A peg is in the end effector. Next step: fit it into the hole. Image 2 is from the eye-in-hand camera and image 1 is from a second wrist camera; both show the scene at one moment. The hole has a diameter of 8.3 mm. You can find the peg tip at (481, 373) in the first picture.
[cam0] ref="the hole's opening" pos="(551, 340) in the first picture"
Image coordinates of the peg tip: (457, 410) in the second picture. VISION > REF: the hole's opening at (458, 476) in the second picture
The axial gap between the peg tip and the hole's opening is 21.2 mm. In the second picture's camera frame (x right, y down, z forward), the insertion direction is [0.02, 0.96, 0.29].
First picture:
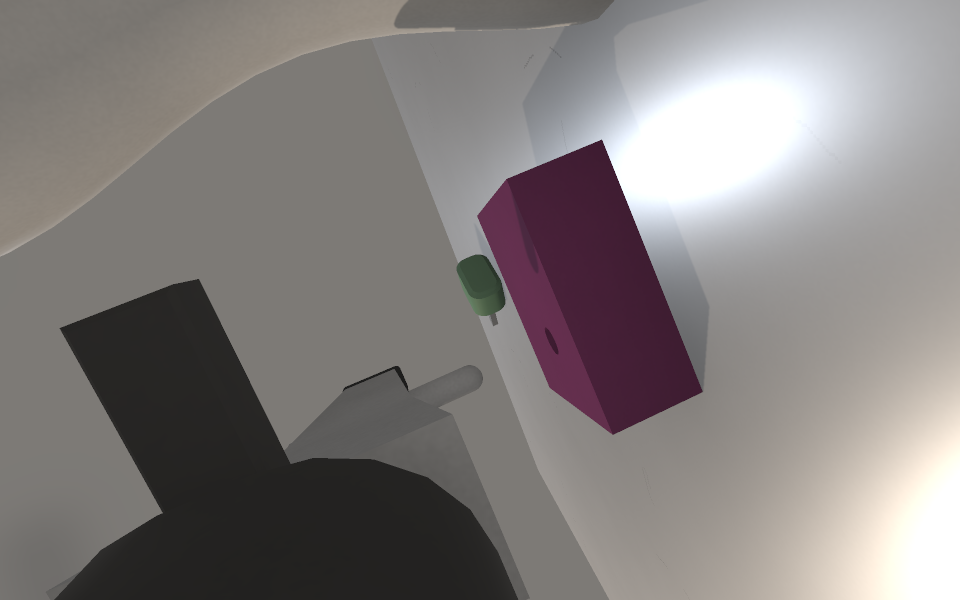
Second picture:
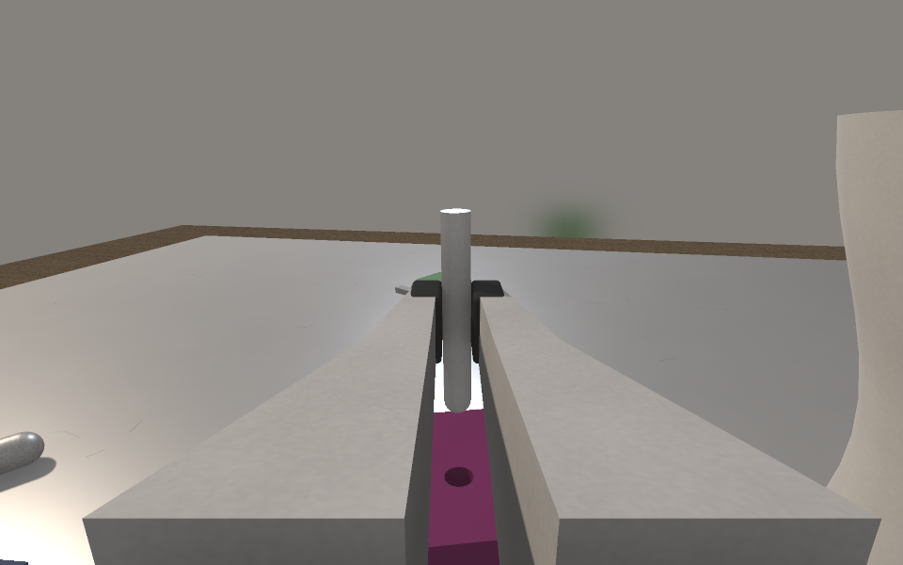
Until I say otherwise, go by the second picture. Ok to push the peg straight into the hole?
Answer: Yes. It's lined up and straight, so slide it straight in.
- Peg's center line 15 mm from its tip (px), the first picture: (430, 396)
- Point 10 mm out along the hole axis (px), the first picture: (518, 355)
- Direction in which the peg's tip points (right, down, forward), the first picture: [0.91, -0.40, 0.10]
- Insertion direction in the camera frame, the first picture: [0.91, -0.40, 0.09]
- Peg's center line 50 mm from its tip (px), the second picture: (455, 225)
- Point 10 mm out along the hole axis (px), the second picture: (458, 446)
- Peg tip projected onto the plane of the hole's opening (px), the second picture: (458, 477)
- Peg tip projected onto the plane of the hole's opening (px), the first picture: (551, 341)
